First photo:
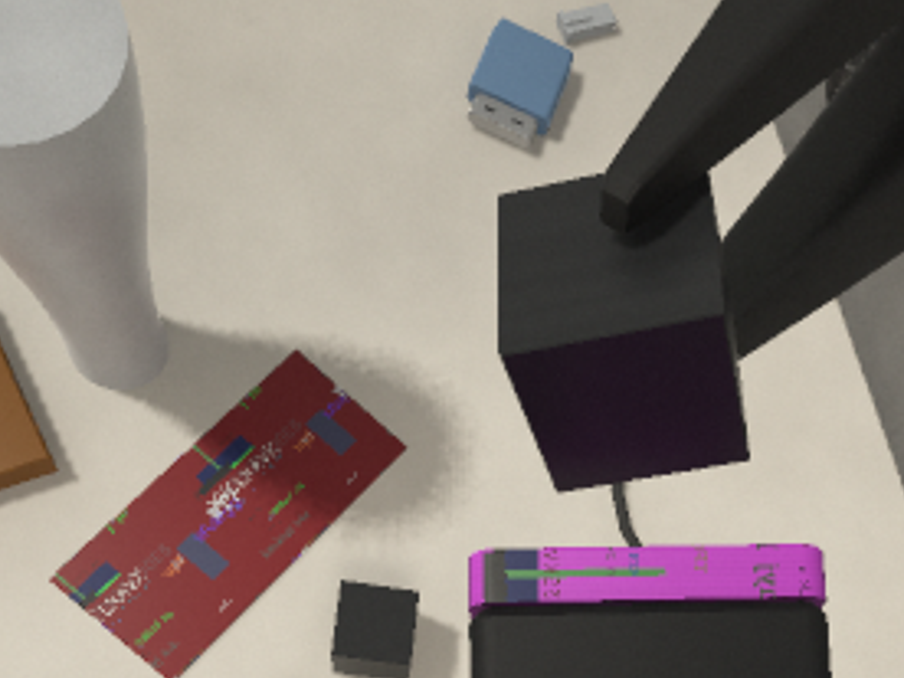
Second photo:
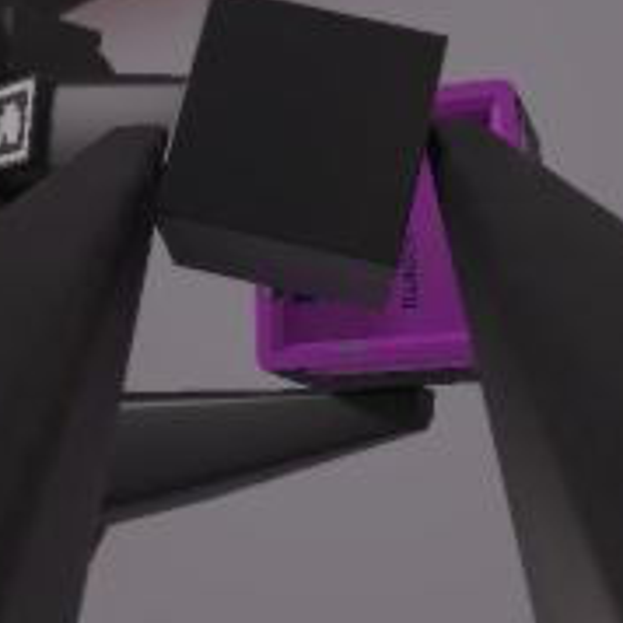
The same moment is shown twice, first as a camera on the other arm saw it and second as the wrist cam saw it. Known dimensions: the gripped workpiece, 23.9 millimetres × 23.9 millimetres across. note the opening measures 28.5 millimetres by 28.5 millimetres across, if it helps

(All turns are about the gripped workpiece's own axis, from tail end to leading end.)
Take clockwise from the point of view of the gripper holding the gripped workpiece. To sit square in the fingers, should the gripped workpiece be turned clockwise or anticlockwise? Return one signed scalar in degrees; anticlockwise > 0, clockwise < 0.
14.4
